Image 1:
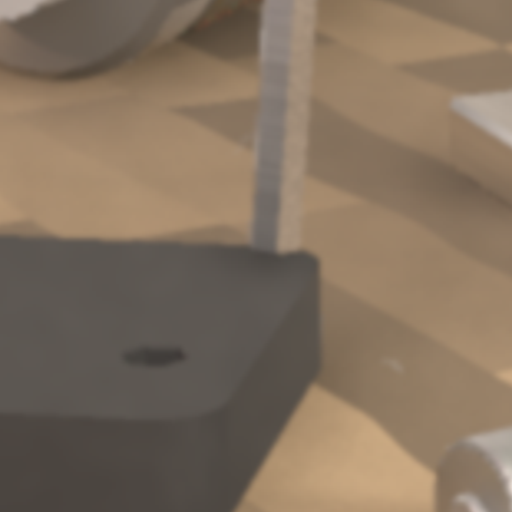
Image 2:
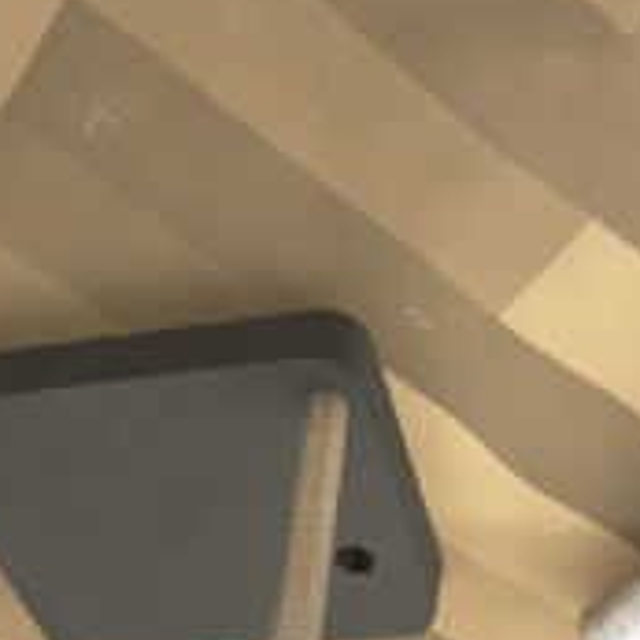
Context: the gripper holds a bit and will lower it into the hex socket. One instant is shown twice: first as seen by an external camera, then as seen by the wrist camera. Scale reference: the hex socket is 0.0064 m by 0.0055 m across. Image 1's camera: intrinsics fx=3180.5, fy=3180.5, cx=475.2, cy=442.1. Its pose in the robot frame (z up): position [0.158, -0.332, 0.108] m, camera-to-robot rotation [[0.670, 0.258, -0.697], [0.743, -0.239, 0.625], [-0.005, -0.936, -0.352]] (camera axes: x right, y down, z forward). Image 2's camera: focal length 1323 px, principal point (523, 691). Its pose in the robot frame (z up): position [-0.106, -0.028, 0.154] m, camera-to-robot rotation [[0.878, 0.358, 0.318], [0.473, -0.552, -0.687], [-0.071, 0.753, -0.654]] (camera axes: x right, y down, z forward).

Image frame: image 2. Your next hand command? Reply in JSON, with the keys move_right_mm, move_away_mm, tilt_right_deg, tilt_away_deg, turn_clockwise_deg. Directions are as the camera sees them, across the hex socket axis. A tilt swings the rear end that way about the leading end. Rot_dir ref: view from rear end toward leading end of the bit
{"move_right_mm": 8.8, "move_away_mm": 28.5, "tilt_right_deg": -4, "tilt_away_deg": 3, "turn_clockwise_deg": -11}
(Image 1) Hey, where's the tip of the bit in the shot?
(273, 248)
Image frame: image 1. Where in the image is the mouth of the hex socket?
(154, 355)
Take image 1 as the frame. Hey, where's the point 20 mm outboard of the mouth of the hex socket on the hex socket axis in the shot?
(145, 149)
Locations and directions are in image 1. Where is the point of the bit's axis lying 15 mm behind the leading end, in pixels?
(283, 105)
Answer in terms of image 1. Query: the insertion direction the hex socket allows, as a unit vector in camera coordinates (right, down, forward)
[0.01, 0.94, 0.35]
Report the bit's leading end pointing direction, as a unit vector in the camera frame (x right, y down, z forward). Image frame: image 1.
[-0.08, 0.93, 0.36]
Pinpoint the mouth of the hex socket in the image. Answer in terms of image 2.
(354, 561)
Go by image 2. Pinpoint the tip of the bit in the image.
(327, 405)
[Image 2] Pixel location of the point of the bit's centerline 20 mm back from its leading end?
(313, 503)
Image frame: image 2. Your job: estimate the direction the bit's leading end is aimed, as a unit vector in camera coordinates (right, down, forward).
[-0.02, -0.74, 0.67]
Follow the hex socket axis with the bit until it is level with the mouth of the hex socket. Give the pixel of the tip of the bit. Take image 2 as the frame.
(329, 397)
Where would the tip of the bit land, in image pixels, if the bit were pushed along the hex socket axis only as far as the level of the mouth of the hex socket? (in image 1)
(274, 264)
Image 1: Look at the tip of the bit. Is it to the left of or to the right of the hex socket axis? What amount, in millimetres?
12 mm right
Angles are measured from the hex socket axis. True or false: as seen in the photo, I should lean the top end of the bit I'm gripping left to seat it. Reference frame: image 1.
True
